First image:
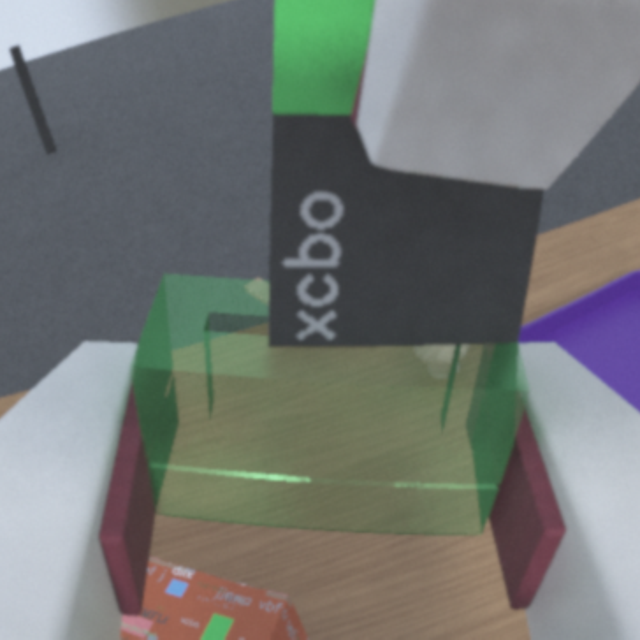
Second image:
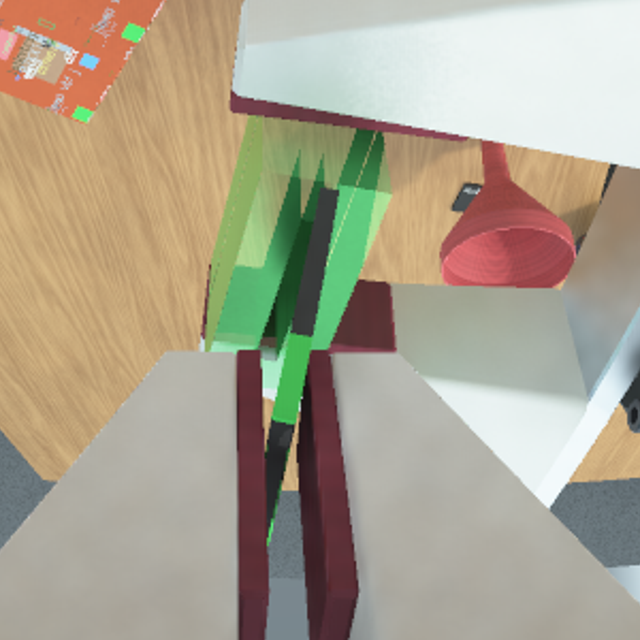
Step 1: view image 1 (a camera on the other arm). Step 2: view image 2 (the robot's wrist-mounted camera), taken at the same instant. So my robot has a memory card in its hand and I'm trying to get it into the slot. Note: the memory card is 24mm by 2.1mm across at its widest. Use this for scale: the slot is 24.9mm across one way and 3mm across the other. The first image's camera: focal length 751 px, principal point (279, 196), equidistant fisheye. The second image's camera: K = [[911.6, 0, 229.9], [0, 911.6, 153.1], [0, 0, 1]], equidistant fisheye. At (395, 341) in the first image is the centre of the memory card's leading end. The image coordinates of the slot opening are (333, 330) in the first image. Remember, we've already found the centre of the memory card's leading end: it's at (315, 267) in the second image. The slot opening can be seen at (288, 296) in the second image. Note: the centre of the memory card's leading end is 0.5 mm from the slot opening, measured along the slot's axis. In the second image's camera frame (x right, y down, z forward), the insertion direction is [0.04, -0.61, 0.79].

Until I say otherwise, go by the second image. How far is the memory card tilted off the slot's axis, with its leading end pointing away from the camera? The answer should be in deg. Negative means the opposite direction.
2
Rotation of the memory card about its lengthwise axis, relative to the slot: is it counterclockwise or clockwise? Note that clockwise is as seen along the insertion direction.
counterclockwise
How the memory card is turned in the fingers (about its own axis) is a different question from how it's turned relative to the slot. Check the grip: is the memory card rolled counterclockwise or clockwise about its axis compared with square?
clockwise
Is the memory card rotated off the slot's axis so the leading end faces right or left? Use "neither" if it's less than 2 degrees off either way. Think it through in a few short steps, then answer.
Leading end at (315, 267)
30 mm back along its center line: (271, 479)
If it were straight, that would be at (323, 489)
The difference has a component of 51.3 px left
At about 10.67 px/mm, that's 51.3 / 10.67 = 4.8 mm
Its rear end leans asin(4.8 / 30) = 9° that way, so its leading end points right
So: right
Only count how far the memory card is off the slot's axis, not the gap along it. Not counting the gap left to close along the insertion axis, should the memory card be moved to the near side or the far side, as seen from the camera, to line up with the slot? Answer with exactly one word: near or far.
far
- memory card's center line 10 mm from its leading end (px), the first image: (405, 245)
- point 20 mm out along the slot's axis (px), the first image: (344, 142)
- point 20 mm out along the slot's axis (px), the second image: (288, 431)
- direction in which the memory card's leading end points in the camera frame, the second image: [0.20, -0.57, 0.80]
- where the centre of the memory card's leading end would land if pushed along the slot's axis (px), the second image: (315, 264)
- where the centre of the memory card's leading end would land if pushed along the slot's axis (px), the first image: (394, 345)
